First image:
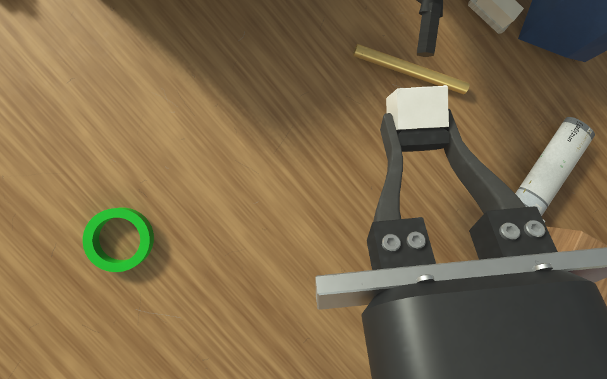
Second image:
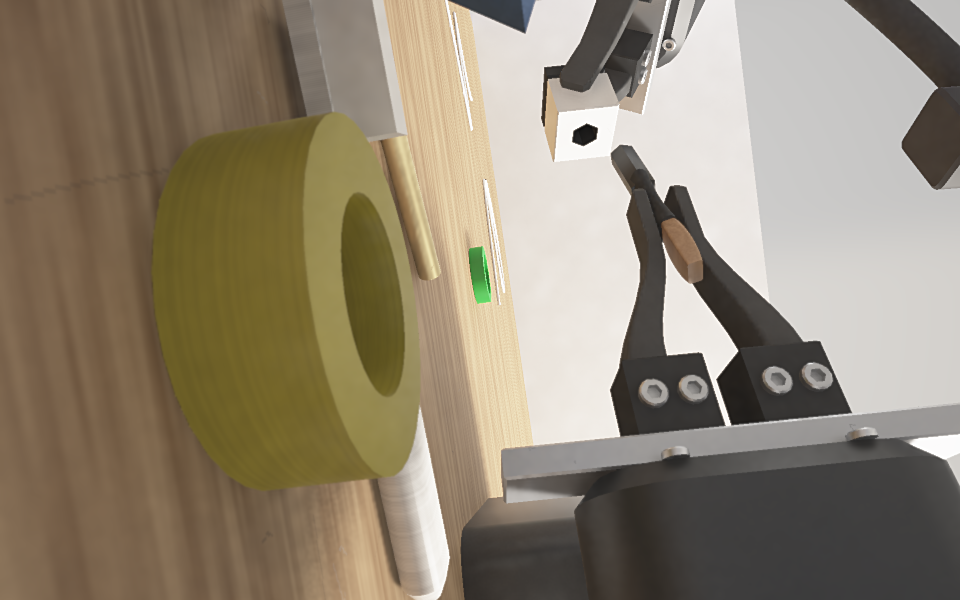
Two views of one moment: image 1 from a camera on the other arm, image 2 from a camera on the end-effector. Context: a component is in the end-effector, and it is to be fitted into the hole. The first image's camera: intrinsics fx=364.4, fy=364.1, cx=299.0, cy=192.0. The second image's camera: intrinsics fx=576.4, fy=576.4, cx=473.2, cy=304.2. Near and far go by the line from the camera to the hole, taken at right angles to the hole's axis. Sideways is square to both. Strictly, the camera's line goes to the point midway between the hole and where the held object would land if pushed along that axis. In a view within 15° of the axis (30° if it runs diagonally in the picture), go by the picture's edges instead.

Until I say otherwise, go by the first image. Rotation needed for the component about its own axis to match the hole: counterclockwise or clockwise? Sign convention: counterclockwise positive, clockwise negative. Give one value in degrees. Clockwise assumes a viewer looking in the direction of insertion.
-14
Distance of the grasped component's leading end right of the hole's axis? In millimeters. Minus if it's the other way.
4.3
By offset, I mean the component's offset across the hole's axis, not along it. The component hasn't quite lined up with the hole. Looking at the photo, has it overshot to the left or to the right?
It has overshot to the right.
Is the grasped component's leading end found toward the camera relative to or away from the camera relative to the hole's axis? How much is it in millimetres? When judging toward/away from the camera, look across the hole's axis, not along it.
6.7 mm toward
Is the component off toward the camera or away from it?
toward
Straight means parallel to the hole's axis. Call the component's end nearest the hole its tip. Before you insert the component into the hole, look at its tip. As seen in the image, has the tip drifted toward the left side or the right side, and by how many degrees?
The left side, 10 degrees
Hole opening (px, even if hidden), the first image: (415, 91)
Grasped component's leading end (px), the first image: (425, 54)
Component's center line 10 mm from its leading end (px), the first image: (429, 27)
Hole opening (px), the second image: (584, 135)
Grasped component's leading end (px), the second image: (621, 154)
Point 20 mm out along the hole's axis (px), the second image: (600, 181)
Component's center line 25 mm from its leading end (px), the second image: (653, 205)
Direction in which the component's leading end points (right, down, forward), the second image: [-0.16, -0.71, 0.68]
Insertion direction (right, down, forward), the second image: [-0.11, -0.82, 0.56]
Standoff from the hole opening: 12.3 mm
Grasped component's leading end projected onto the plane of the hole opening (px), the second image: (611, 126)
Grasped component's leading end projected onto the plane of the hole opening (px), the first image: (426, 87)
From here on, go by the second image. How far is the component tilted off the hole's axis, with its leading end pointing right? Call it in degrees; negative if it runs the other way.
-7
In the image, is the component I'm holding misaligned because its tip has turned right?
No
